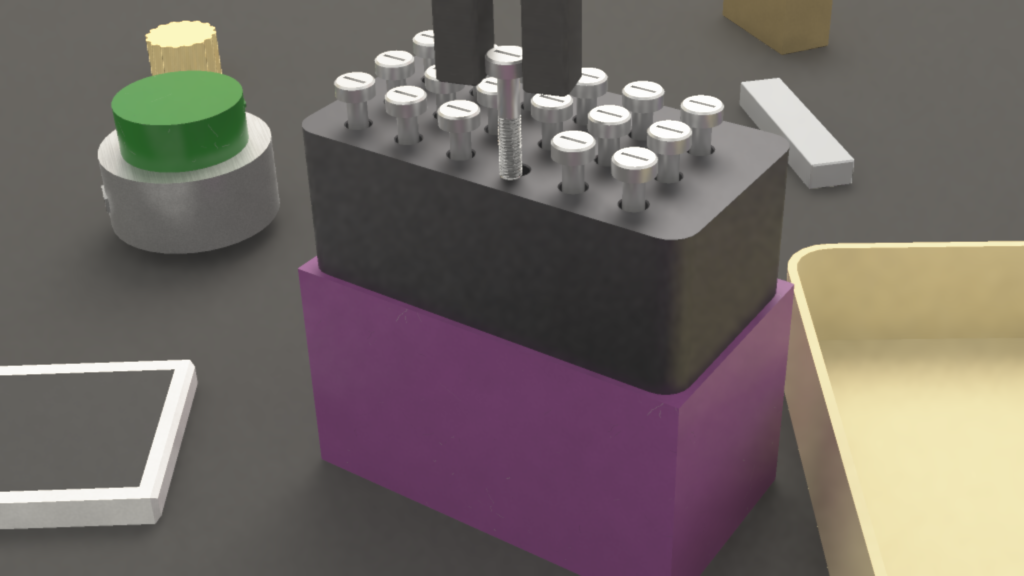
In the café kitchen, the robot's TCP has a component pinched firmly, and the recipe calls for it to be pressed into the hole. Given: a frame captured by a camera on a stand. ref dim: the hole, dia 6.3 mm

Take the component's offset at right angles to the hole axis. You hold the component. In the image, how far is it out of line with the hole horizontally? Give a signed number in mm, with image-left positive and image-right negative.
+1.1 mm
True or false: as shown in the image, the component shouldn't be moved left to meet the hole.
True
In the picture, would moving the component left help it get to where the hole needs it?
No
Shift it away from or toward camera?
Away
